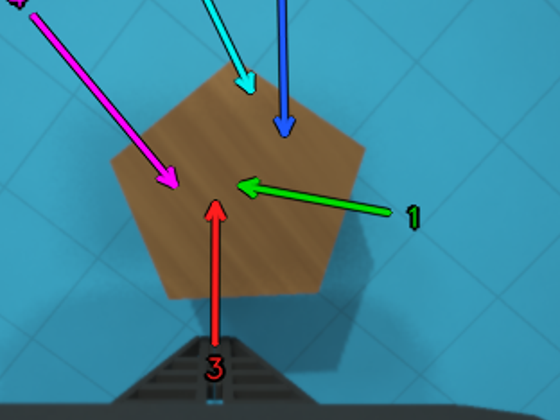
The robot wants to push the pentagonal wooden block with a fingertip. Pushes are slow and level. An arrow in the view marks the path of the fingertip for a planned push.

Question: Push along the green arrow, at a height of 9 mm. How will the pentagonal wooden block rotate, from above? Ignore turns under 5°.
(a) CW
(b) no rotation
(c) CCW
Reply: b
